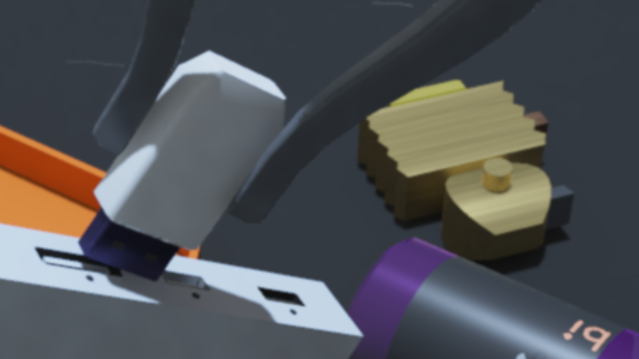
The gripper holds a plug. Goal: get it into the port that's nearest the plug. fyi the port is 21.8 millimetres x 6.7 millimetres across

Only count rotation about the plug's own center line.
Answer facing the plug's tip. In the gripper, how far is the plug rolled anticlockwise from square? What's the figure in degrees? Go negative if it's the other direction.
-26
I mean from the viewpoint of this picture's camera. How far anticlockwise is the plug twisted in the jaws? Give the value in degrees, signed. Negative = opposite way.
26
